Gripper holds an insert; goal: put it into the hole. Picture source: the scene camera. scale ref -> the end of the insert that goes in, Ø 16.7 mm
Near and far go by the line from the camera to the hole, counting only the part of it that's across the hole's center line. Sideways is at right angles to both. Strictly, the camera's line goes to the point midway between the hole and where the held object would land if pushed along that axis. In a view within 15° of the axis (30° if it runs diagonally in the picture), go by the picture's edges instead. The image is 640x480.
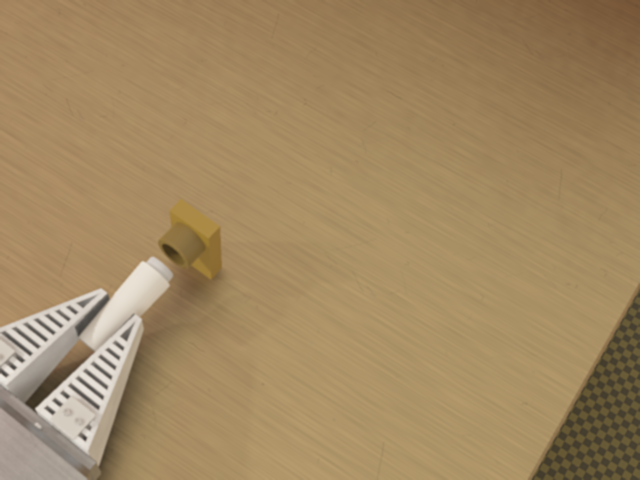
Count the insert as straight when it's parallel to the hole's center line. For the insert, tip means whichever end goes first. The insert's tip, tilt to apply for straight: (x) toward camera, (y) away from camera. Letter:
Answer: y
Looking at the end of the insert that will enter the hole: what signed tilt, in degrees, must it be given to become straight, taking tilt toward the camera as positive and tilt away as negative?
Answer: -10°
